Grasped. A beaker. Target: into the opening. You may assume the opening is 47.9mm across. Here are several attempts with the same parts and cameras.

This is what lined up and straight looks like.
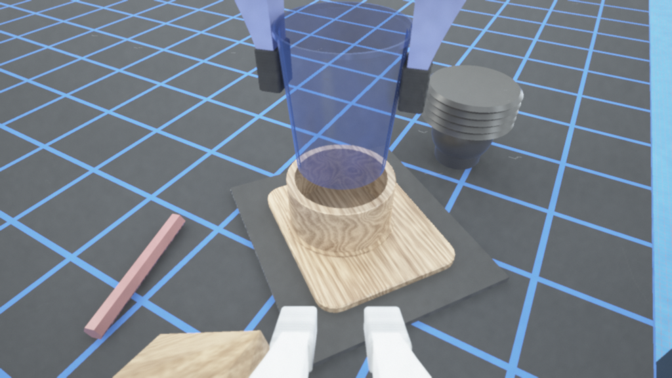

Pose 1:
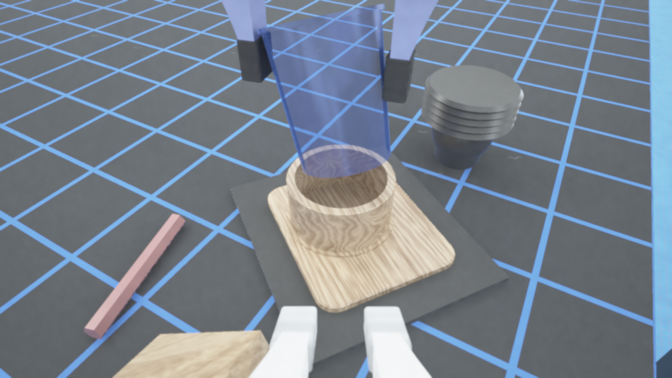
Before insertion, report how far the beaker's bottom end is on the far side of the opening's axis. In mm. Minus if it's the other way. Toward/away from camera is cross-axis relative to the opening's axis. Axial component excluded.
-0.8

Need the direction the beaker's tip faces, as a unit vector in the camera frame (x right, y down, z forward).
[0.18, 0.90, 0.39]

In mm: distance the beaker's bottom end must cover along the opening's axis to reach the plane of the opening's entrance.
10.8 mm

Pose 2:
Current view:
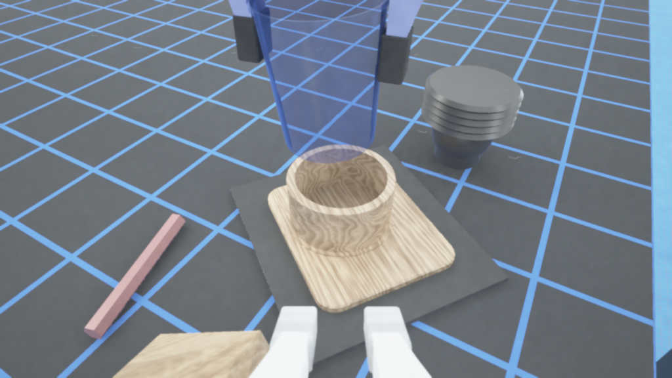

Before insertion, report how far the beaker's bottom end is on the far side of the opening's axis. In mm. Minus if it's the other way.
7.4

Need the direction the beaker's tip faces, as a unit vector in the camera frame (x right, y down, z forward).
[0.05, 0.71, 0.70]

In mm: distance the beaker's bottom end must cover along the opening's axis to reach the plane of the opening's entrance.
20.5 mm
